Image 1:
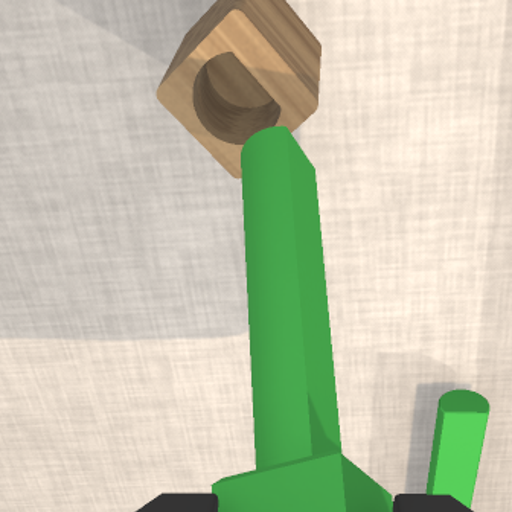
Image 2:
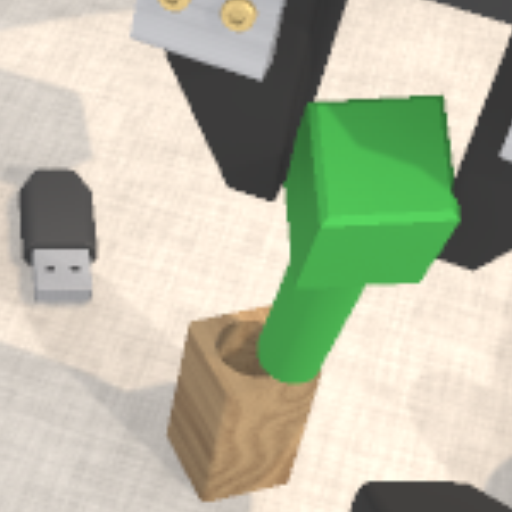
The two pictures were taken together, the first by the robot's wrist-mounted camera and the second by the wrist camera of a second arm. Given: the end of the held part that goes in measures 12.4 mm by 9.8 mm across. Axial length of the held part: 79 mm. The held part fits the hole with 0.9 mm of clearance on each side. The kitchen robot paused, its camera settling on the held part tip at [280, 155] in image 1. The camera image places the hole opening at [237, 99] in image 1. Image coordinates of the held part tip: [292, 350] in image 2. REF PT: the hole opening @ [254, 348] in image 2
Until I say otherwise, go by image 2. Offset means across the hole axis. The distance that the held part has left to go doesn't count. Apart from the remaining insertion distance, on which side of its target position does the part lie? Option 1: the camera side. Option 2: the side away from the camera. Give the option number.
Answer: 1
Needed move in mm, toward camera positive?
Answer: -6.3 mm
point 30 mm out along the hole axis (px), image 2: [286, 225]
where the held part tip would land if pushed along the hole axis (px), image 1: [283, 135]
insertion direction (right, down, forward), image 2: [-0.04, 0.66, 0.75]
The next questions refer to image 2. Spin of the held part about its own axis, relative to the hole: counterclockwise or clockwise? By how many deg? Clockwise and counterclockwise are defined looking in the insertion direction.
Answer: clockwise, 16.0 degrees
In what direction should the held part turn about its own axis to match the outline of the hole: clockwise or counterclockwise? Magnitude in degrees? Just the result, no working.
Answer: counterclockwise, 16.0 degrees
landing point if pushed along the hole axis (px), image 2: [283, 381]
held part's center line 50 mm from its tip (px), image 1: [302, 450]
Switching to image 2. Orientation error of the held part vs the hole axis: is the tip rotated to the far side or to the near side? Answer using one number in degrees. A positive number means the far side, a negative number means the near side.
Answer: +25.8
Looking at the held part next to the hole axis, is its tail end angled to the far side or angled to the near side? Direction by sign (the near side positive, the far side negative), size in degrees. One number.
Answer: +25.8
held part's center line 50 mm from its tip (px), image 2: [343, 243]
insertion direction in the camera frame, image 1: [0.03, -0.67, 0.74]
